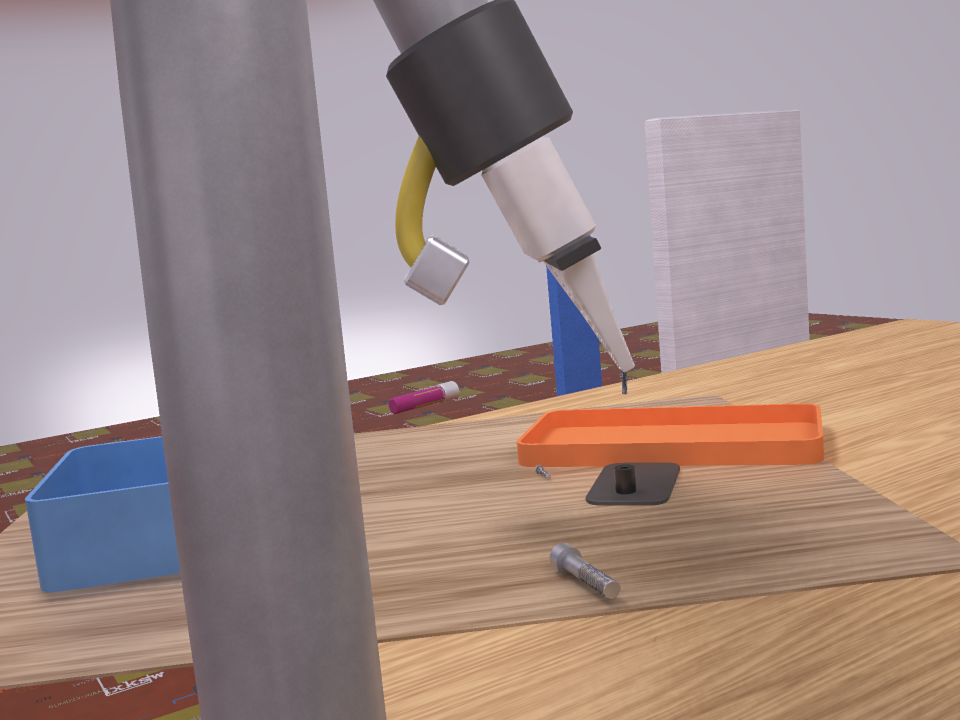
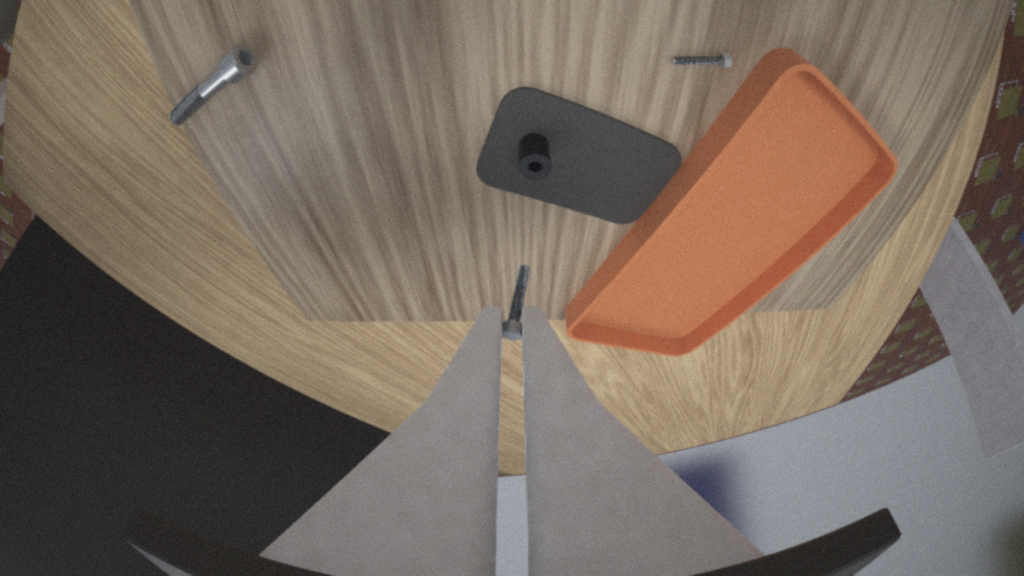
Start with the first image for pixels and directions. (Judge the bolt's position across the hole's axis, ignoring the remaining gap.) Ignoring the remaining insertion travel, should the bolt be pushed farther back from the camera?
Yes.
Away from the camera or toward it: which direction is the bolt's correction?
Away from the camera.
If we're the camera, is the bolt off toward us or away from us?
toward us
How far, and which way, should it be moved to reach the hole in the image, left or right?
3.1 mm left
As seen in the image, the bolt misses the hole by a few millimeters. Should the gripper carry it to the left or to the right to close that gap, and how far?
To the left, 3.1 mm
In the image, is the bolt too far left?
No
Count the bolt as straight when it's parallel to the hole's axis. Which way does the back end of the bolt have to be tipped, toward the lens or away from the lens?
Away from the lens
